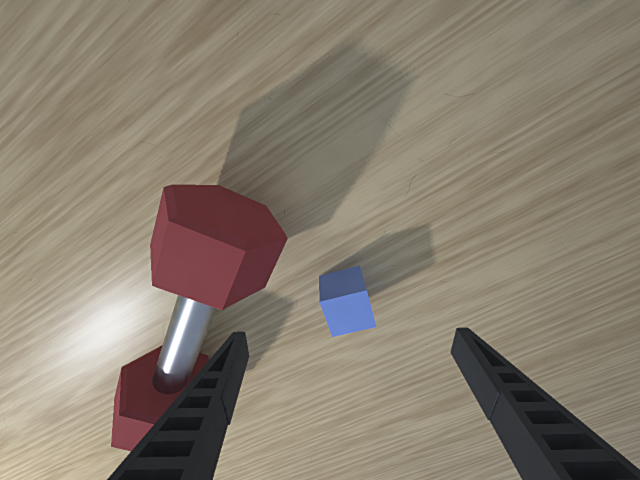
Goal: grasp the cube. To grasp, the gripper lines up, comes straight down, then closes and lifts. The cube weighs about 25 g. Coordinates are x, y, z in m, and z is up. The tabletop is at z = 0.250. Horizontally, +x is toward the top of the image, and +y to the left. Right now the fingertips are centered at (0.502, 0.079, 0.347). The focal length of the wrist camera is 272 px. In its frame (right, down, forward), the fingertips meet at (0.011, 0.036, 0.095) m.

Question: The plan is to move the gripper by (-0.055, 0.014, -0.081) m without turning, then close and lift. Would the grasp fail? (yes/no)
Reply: yes

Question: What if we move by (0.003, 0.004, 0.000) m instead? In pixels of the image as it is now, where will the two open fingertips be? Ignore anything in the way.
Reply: (234, 336) and (443, 333)

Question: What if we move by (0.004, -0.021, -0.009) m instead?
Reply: (308, 318) and (500, 314)

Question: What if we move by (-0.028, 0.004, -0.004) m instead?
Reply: (247, 387) and (423, 384)

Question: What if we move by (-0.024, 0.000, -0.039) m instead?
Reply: (270, 320) and (409, 318)

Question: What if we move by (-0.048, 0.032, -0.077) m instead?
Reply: (235, 311) and (341, 309)

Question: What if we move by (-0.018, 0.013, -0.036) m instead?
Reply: (242, 315) and (386, 313)

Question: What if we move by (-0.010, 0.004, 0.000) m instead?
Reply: (239, 363) and (436, 360)
